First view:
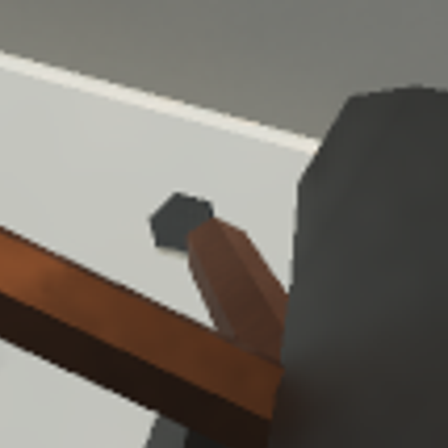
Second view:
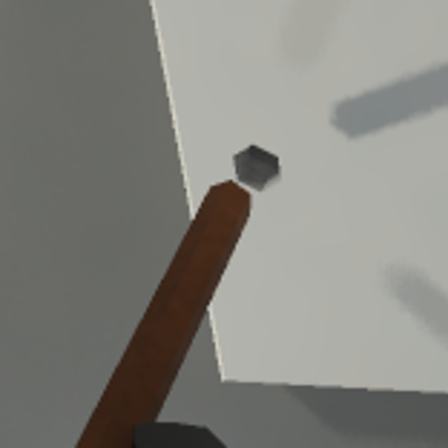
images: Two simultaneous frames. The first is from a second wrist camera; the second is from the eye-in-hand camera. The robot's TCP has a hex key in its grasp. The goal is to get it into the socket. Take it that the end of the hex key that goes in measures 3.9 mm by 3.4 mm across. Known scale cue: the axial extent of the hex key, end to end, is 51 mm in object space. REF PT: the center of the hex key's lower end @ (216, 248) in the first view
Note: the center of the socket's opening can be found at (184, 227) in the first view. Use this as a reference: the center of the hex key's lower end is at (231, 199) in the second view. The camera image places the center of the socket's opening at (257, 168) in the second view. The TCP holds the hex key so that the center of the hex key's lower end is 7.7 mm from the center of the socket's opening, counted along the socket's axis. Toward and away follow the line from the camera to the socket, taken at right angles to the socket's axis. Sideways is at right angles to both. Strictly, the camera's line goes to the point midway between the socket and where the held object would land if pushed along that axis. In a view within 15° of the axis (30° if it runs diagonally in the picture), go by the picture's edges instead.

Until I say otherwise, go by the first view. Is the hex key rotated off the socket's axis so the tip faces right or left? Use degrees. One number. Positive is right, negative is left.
1
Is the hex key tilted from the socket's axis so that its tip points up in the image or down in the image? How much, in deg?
0 degrees
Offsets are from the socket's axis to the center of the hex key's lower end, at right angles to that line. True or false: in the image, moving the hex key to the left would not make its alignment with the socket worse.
True
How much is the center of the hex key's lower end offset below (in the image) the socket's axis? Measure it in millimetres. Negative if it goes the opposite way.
0.2
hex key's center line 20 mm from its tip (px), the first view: (247, 304)
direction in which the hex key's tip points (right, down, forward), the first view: [-0.10, -0.14, 0.98]
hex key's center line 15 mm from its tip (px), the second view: (179, 304)
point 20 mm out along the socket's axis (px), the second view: (192, 296)
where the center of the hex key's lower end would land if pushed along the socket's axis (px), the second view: (253, 155)
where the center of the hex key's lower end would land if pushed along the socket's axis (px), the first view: (204, 231)
